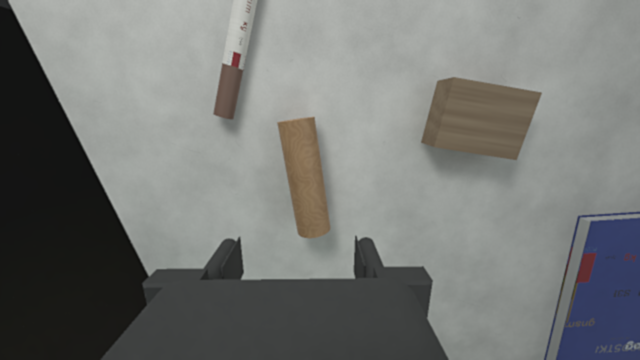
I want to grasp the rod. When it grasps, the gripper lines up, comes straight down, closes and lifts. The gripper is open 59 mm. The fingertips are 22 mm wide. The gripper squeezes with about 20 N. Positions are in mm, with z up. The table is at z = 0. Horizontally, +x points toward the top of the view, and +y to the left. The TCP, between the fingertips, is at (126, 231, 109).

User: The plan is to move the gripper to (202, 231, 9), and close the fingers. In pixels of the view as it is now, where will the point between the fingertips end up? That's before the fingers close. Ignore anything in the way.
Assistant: (304, 105)

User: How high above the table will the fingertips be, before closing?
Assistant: 9 mm

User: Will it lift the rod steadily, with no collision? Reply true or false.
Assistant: false
